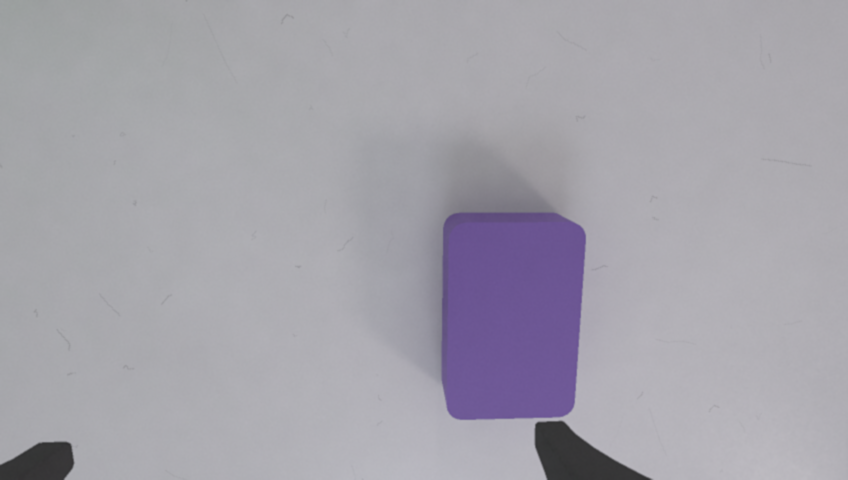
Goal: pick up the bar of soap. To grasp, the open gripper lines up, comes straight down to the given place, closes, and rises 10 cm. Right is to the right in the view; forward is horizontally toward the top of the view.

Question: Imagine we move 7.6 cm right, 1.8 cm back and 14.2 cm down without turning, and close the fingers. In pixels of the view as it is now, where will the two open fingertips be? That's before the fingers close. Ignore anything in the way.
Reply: (416, 304) and (611, 298)

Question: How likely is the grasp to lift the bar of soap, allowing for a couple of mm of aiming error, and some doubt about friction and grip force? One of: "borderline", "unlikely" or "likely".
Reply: likely

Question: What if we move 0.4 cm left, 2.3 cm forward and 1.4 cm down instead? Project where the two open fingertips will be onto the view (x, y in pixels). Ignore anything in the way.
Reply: (75, 320) and (503, 307)

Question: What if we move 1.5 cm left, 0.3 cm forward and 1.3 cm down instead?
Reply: (38, 408) and (457, 391)

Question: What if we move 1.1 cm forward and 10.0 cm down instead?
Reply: (223, 270) and (469, 264)

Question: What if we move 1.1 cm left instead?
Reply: (16, 455) and (482, 435)

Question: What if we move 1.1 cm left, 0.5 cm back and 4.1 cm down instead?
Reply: (119, 384) and (458, 372)

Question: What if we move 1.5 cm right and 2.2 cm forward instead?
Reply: (135, 352) and (609, 336)
